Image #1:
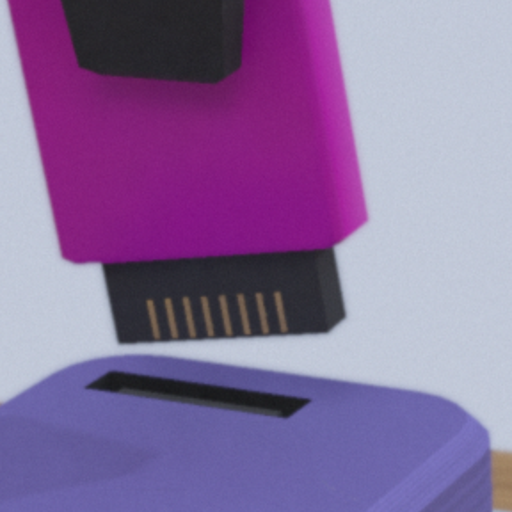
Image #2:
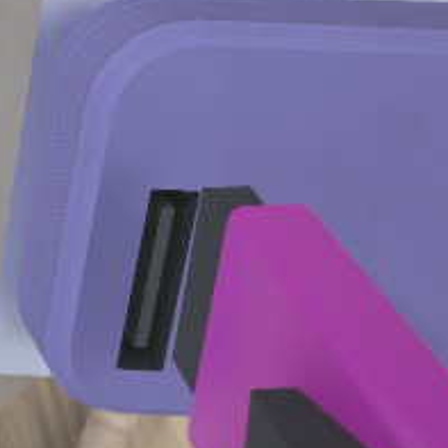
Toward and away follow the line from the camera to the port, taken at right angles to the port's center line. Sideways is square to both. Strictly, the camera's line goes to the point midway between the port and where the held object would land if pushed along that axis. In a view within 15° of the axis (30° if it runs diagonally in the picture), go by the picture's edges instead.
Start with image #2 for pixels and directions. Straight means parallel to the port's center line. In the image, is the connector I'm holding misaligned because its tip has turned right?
Yes

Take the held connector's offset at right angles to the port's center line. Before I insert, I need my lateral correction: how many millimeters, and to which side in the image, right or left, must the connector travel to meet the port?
4.3 mm, left

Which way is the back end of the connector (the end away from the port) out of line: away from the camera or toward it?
Away from the camera

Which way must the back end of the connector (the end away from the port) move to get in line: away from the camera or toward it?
Toward it

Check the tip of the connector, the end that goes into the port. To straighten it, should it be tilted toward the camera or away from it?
Away from it

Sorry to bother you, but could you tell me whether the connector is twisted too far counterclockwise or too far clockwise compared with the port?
Counterclockwise

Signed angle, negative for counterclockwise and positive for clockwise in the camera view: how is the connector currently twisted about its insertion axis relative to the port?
-6°

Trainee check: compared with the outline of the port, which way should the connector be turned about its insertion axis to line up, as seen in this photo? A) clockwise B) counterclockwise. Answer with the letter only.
A

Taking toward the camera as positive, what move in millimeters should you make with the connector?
-2.4 mm

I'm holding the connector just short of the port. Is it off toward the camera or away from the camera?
It's off toward the camera.

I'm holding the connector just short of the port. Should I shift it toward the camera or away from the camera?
I should shift it away from the camera.
